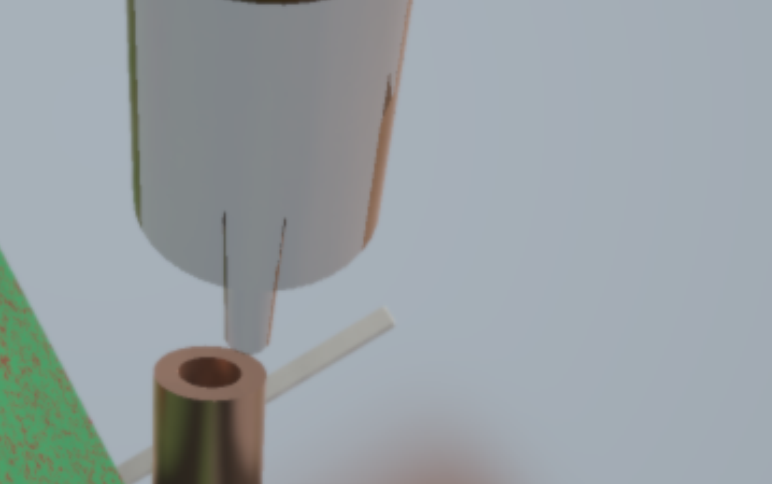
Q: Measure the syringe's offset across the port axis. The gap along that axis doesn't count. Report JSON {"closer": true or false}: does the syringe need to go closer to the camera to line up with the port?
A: {"closer": false}

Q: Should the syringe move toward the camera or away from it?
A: away

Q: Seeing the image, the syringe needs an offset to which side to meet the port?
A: The left

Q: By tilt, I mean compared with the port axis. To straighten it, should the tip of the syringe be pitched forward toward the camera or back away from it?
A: The tip should be pitched forward toward the camera.

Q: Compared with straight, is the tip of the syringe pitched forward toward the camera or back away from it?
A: The tip is pitched back away from the camera.
